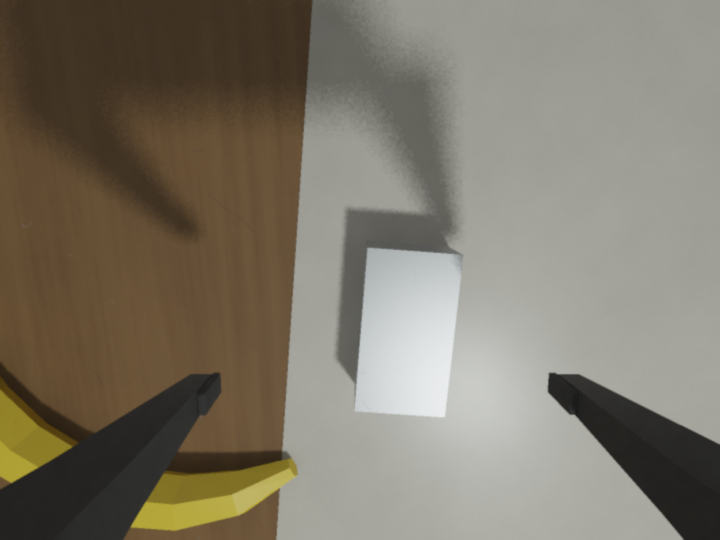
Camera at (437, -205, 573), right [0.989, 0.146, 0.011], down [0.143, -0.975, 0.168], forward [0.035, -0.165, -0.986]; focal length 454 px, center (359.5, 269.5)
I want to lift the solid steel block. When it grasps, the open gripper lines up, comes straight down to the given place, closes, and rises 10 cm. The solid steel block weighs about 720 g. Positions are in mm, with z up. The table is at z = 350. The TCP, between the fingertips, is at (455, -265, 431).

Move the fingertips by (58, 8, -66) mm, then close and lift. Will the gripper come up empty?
Yes.
